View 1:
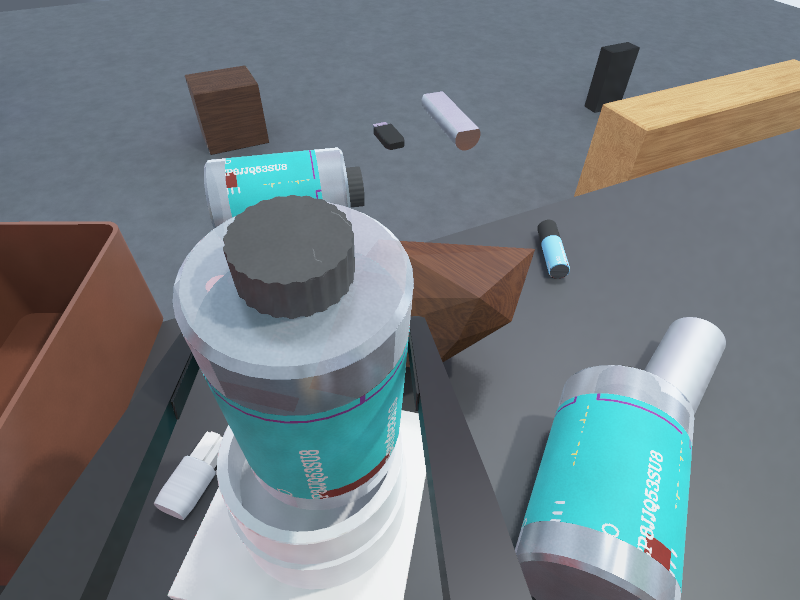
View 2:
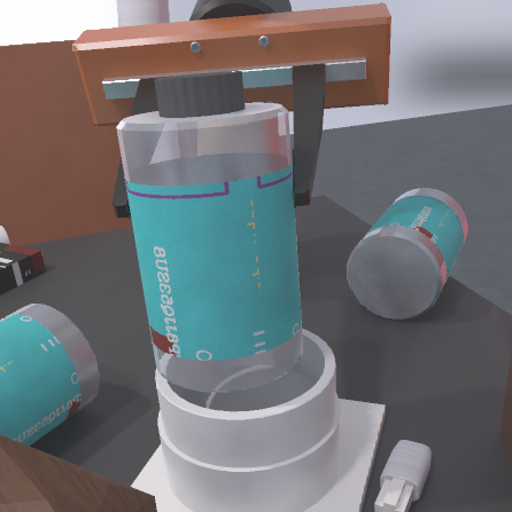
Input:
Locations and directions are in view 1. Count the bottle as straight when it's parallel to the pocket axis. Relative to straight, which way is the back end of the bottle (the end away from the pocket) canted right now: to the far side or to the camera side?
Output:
Camera side
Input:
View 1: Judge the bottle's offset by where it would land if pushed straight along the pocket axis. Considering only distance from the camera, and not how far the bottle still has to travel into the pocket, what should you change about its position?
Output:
Move it closer to the camera
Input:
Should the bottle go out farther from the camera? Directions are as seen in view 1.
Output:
No
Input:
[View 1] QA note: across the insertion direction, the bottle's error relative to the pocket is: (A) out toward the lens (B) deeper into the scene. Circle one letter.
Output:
B
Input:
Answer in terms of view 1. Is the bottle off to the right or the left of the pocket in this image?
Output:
The right
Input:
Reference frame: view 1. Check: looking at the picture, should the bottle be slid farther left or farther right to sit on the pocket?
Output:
Farther left
